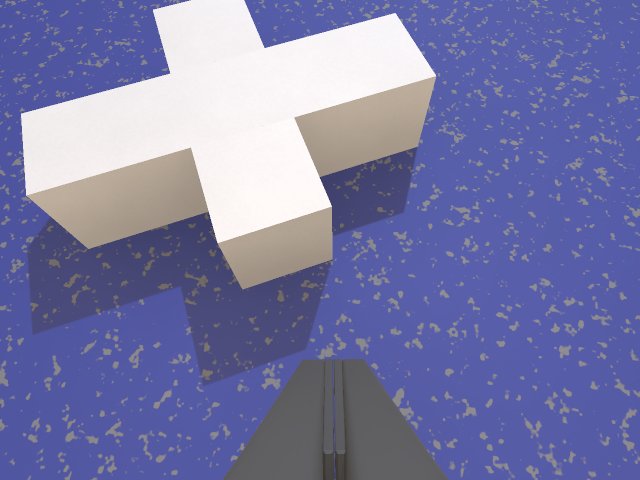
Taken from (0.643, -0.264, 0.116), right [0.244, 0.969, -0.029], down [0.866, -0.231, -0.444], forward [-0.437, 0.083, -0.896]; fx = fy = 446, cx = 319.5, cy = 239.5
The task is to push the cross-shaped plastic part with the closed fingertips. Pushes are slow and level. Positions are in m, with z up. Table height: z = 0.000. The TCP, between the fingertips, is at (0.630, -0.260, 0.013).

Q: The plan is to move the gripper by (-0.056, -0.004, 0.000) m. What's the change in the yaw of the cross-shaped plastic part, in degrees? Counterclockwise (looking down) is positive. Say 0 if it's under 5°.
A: 0
